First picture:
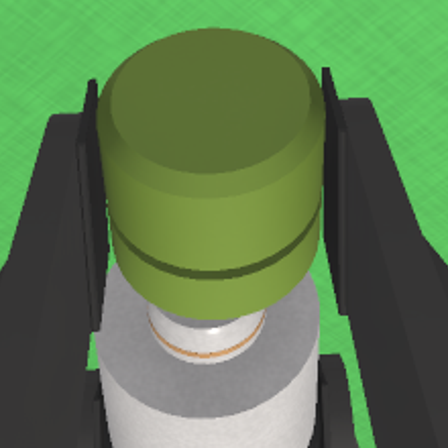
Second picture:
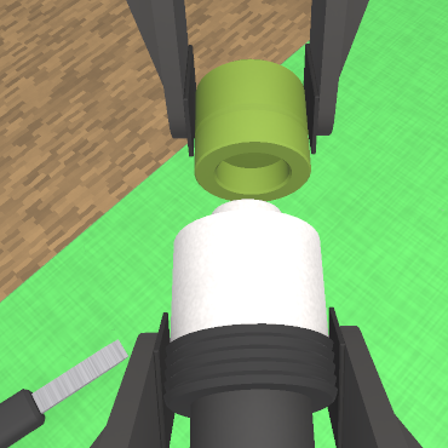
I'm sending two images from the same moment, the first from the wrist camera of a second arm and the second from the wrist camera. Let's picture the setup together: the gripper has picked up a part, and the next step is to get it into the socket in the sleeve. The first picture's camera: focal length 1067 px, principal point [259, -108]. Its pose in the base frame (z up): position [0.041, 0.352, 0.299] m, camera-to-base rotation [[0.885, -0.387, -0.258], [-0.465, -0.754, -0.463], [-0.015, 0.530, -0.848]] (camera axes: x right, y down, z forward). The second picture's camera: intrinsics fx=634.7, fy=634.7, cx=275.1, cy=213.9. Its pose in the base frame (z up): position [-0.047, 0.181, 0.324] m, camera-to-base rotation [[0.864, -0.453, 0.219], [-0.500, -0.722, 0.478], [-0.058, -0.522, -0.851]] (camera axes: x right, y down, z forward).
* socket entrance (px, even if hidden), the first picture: [216, 228]
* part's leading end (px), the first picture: [205, 277]
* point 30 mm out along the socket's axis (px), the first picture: [221, 361]
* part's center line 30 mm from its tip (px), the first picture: [211, 402]
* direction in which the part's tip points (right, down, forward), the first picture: [0.00, -0.83, -0.56]
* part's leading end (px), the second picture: [246, 217]
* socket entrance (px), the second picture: [253, 174]
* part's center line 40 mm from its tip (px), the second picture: [251, 402]
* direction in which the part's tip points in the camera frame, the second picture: [-0.04, -0.87, 0.49]
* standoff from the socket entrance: 11 mm
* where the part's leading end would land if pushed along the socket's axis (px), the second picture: [245, 175]
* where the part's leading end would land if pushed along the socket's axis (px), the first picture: [202, 226]

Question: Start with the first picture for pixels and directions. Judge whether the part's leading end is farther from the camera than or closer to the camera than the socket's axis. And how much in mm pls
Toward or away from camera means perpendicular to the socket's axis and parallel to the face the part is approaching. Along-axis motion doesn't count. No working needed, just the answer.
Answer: 0 mm

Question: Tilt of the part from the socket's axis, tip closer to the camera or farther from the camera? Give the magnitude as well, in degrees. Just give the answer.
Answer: farther, 0.9°
